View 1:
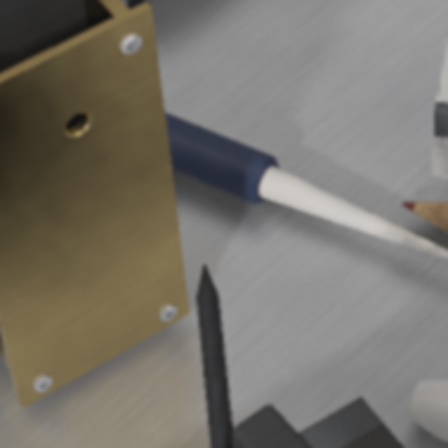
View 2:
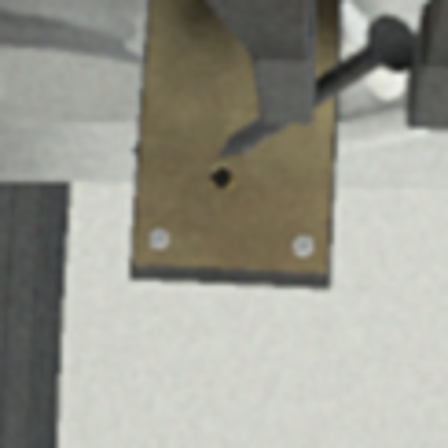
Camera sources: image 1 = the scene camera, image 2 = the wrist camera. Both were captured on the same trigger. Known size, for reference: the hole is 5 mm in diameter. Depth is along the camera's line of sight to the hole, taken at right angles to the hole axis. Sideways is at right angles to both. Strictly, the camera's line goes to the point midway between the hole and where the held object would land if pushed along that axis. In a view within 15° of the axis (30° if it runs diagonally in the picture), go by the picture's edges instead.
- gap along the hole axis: 44.1 mm
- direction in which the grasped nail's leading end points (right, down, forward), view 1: [-0.10, -0.84, 0.54]
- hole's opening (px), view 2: (222, 177)
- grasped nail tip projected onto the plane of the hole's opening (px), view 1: (75, 116)
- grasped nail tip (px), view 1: (204, 265)
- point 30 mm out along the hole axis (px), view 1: (163, 223)
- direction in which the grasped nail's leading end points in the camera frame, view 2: [-0.57, 0.24, 0.78]
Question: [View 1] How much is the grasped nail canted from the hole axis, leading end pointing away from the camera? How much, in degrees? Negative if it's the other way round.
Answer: -1.0
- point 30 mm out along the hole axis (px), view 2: (220, 154)
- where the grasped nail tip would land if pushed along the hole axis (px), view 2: (223, 188)
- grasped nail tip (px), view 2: (220, 155)
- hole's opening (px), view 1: (78, 124)
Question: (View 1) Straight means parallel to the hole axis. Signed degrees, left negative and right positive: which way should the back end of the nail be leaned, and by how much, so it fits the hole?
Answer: +30.7°
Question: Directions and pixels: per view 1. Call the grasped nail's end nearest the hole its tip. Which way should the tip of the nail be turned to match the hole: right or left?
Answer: Left
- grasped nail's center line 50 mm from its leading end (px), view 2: (382, 50)
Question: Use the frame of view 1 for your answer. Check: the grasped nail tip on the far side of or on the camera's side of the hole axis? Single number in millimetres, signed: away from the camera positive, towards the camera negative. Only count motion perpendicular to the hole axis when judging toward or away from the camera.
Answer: -2.4
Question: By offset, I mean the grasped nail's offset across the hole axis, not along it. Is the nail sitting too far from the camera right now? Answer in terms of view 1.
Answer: No
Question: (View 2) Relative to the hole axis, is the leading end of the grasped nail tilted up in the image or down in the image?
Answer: down
